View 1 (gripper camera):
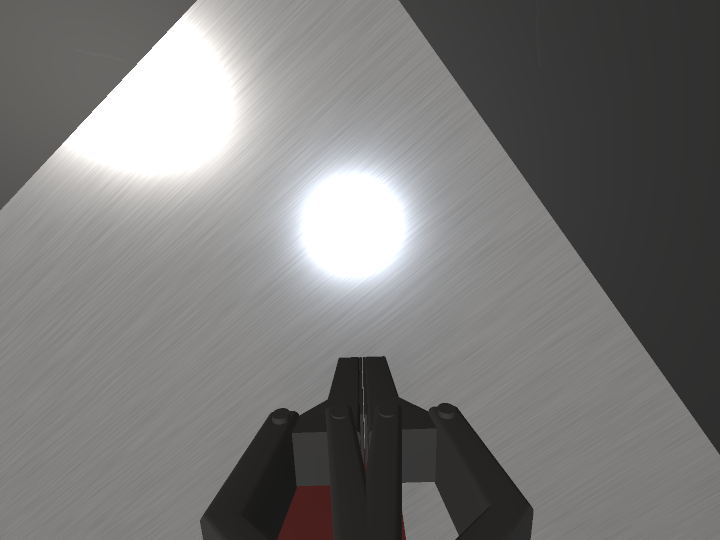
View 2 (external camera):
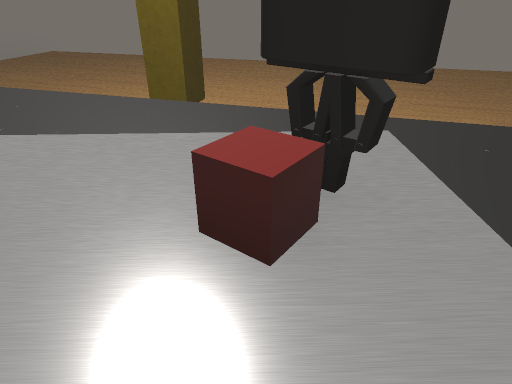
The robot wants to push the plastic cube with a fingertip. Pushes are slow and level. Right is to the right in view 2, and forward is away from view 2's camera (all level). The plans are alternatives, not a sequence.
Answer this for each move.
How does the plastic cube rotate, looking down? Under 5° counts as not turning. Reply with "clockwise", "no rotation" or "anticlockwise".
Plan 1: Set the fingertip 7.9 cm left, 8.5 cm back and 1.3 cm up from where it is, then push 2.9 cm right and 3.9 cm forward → no rotation
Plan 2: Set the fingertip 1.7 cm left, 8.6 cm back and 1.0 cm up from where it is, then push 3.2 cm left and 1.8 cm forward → clockwise
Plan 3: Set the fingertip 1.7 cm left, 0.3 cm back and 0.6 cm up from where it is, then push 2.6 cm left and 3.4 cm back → no rotation
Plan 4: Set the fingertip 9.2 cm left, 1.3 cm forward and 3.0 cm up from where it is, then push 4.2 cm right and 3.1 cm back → clockwise
